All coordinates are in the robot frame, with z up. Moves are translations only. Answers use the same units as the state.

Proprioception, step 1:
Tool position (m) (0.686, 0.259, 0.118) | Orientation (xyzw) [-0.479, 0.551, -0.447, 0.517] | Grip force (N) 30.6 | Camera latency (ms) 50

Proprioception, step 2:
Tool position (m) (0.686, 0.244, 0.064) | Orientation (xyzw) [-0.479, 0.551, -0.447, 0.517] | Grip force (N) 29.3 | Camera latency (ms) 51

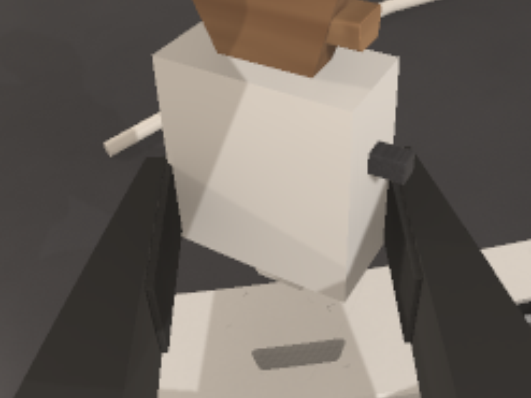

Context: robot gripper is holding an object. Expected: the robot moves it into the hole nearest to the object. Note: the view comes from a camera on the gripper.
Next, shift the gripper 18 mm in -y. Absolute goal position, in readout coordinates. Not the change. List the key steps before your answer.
Now at (0.686, 0.244, 0.064)
Move by (0.000, -0.018, 0.000)
x: 0.686 + 0.000 = 0.686
y: 0.244 - 0.018 = 0.226
z: 0.064 + 0.000 = 0.064
=> (0.686, 0.226, 0.064)
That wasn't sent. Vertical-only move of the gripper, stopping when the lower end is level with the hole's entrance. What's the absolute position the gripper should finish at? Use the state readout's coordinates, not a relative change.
(0.686, 0.244, 0.053)
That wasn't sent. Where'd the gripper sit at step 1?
(0.686, 0.259, 0.118)
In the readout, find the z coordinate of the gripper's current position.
0.064 m
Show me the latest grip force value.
29.3 N
